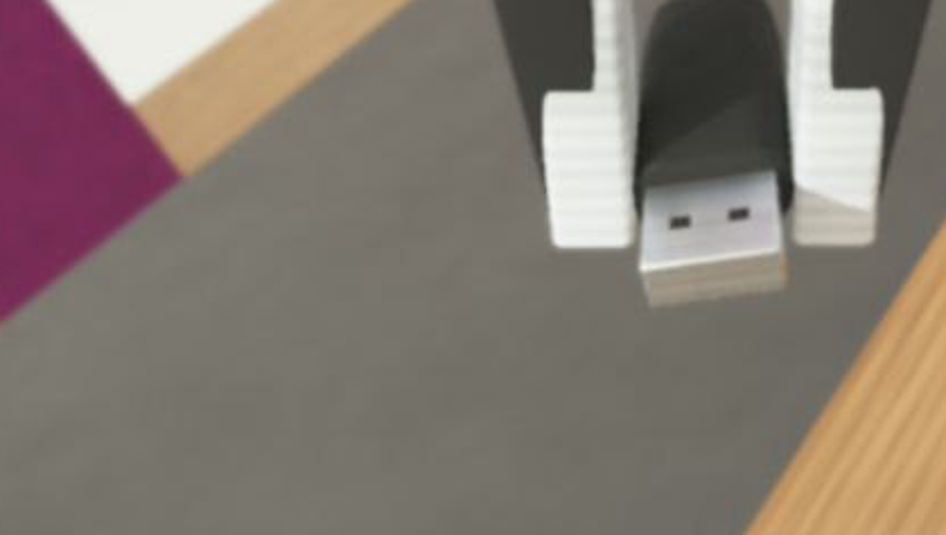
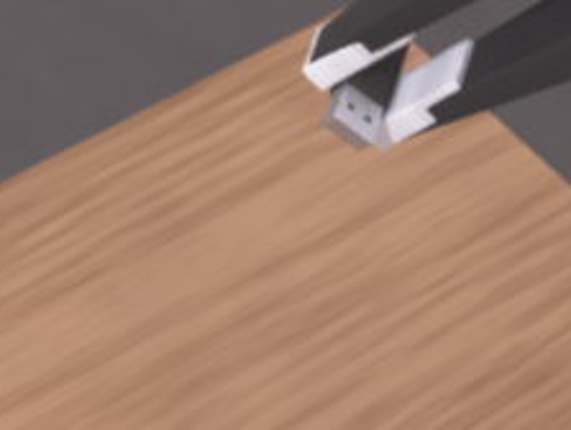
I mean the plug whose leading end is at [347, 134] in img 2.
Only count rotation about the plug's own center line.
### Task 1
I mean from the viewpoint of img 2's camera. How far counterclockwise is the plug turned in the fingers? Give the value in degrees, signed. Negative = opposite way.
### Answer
9
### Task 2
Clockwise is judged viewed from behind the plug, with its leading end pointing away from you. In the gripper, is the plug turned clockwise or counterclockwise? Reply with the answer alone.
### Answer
clockwise
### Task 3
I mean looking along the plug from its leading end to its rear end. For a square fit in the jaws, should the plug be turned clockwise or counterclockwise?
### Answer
clockwise
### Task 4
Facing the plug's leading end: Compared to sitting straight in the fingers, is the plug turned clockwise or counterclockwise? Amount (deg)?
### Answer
counterclockwise, 9 degrees
